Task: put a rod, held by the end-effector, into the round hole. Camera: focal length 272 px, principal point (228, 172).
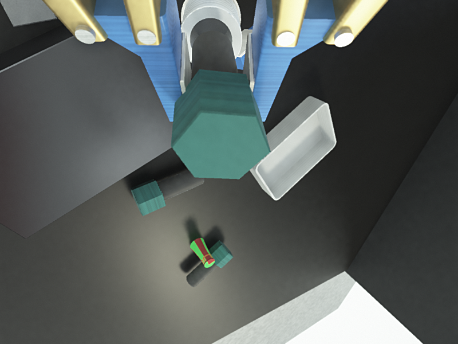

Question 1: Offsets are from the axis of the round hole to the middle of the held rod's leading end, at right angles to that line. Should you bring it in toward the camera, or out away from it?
In toward the camera
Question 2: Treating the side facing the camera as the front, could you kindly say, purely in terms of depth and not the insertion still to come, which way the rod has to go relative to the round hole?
Toward the front
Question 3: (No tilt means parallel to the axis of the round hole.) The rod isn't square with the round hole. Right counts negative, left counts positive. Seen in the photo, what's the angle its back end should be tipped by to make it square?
2°
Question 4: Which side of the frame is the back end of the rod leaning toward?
Right
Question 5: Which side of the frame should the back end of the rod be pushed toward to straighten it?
Left
